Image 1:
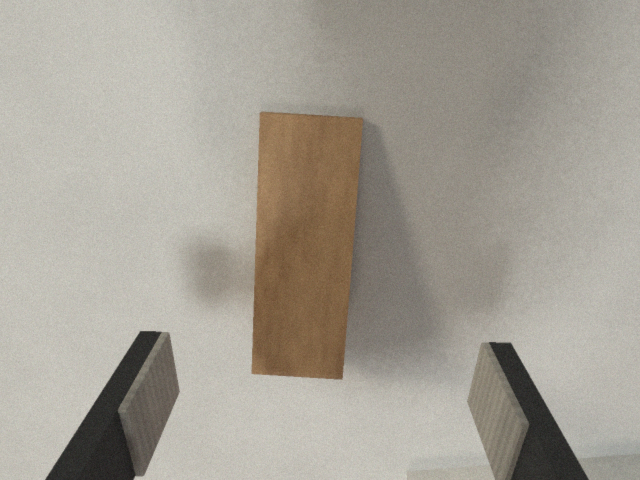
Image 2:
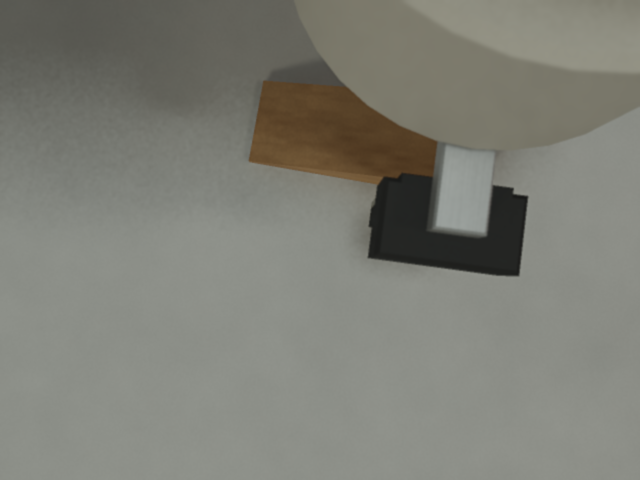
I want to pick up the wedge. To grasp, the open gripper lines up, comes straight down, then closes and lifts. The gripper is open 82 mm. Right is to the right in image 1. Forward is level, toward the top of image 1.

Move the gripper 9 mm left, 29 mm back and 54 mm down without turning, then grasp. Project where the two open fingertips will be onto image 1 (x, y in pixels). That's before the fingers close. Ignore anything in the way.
(207, 324) and (402, 330)

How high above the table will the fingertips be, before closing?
3 mm

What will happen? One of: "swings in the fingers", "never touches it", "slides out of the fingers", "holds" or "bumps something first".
holds
